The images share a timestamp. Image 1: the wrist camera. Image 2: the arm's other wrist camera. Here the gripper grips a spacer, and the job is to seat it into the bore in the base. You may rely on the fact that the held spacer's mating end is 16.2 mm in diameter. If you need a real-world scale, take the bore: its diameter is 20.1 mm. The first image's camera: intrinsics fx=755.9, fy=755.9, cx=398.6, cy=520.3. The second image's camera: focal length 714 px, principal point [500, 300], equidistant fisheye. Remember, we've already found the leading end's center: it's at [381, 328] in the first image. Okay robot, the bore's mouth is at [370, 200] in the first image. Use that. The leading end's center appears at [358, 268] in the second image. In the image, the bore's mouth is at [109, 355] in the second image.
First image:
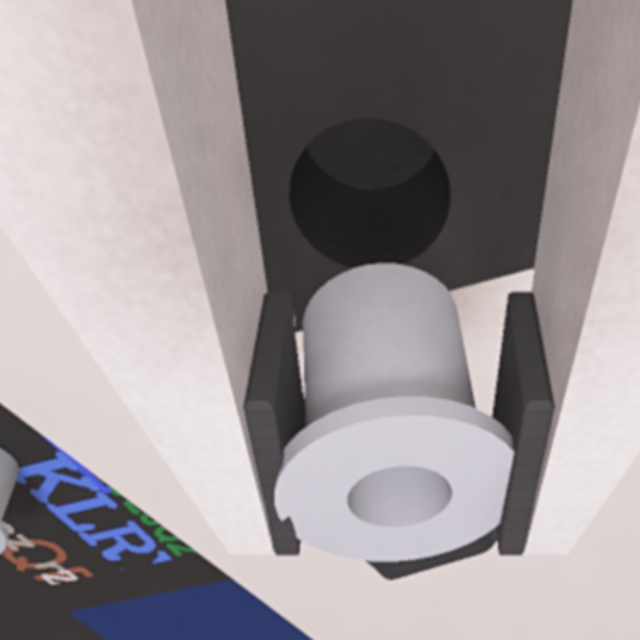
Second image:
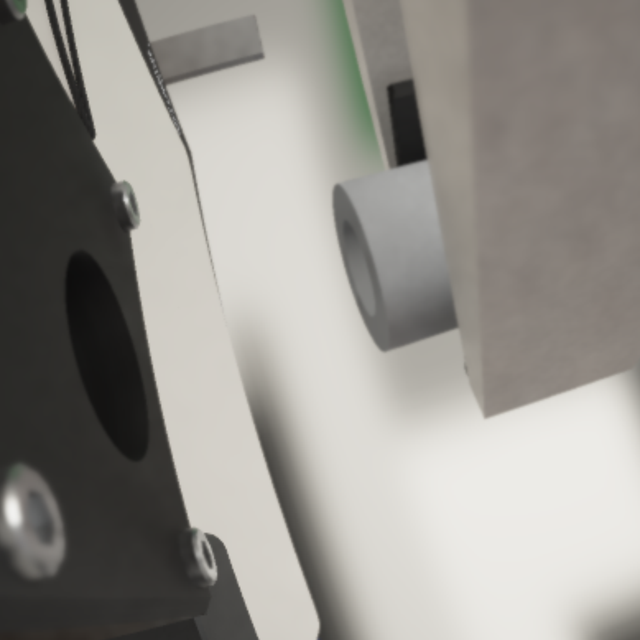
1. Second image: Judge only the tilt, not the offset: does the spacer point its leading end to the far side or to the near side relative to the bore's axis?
Near side
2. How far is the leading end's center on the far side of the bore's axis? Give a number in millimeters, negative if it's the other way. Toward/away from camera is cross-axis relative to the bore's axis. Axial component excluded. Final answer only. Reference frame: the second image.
1
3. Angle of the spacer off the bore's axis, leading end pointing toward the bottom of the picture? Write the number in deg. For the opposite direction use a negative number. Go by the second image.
1
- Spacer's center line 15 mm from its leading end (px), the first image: [393, 440]
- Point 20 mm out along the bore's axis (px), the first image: [369, 302]
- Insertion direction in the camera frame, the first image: [-0.02, -0.80, 0.60]
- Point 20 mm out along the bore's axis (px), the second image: [312, 294]
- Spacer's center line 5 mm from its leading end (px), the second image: [408, 253]
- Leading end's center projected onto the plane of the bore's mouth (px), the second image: [107, 343]
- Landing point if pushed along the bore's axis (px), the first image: [380, 198]
